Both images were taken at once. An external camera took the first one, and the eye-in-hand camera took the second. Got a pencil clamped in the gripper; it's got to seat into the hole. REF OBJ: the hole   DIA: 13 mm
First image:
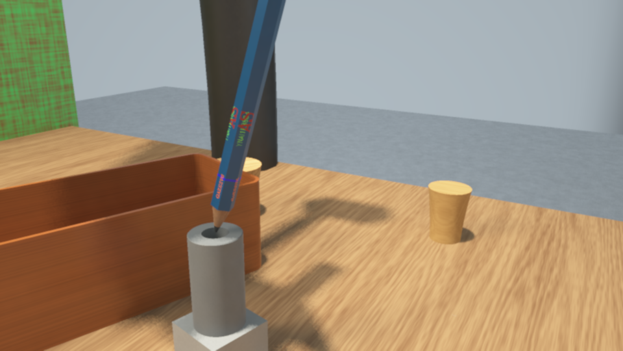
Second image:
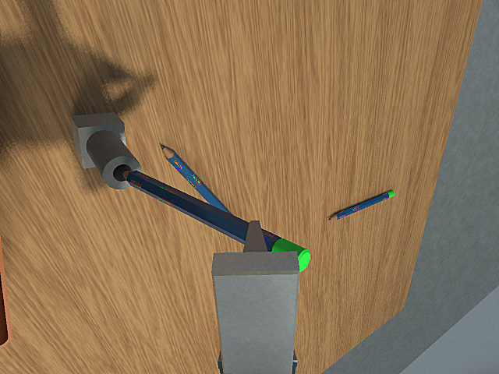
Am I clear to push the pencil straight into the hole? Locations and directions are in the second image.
Not yet. Swing the pencil's back end 16 degrees left, pivoting on its leading end. Then guide it straight in.
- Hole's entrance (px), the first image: (215,232)
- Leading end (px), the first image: (215,231)
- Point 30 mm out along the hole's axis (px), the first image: (212,172)
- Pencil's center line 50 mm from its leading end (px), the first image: (239,134)
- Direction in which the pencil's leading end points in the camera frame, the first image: [-0.28, 0.89, 0.37]
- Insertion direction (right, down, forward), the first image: [-0.01, 0.95, 0.31]
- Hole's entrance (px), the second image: (122,172)
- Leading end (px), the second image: (122,172)
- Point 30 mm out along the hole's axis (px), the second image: (137,193)
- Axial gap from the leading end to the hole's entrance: 0.3 mm
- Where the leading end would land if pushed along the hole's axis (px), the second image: (122,172)
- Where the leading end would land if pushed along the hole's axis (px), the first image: (215,232)

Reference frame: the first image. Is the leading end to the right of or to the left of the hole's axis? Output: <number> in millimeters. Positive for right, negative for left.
0.3
